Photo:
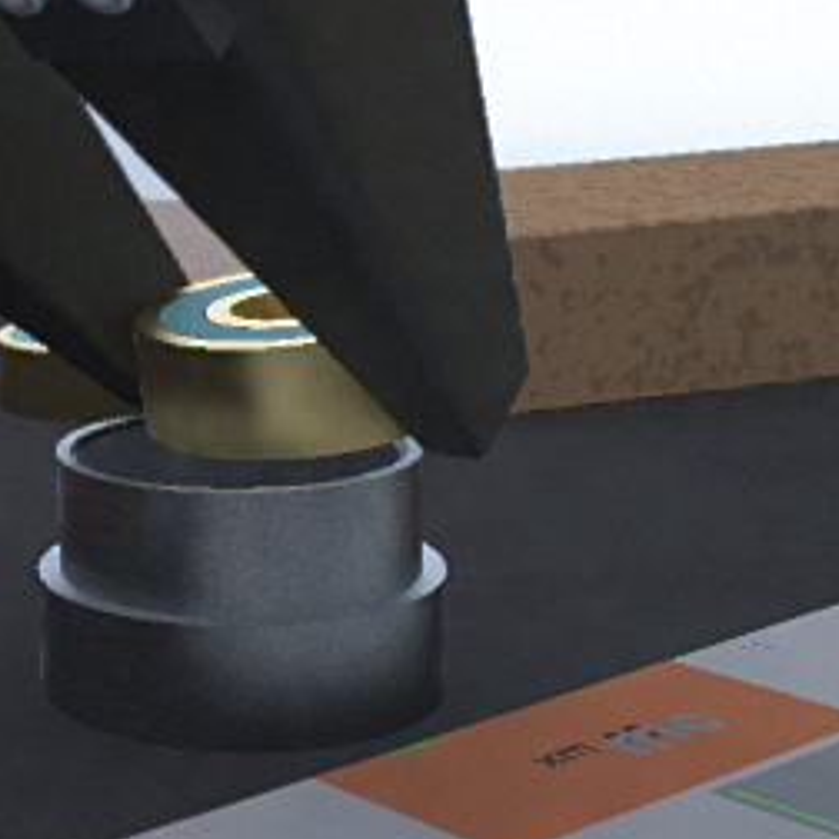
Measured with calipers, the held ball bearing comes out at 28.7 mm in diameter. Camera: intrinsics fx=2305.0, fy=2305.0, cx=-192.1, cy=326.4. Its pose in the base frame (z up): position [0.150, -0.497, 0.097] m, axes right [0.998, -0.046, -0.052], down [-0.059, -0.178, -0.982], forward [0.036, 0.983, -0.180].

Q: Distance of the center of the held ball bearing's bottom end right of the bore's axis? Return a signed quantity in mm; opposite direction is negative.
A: 6
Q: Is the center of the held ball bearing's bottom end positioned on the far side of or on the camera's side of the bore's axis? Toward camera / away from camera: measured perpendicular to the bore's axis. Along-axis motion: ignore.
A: far side
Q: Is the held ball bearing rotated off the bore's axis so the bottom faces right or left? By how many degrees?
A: right, 5°
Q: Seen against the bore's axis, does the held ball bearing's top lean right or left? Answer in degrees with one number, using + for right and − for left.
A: -5
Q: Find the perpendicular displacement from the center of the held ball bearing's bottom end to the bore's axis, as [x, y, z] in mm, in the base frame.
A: [-6.8, -3.4, 0.0]
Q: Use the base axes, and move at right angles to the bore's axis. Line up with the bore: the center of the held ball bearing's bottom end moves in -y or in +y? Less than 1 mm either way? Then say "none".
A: -y
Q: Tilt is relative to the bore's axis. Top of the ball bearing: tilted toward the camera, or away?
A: Toward
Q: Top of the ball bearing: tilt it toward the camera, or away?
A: Away
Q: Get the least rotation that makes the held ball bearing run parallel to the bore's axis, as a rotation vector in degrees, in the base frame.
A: [-3, 6, 0]
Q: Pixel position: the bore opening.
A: (236,446)
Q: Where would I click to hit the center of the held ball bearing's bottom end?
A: (299,409)
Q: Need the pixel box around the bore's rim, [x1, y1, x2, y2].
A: [77, 411, 399, 486]
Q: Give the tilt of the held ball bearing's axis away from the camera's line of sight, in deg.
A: 73°
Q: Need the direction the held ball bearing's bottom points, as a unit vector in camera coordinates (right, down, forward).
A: [0.15, 0.96, 0.24]
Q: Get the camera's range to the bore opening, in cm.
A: 21.8 cm
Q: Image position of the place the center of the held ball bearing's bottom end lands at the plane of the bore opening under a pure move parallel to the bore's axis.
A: (299,433)
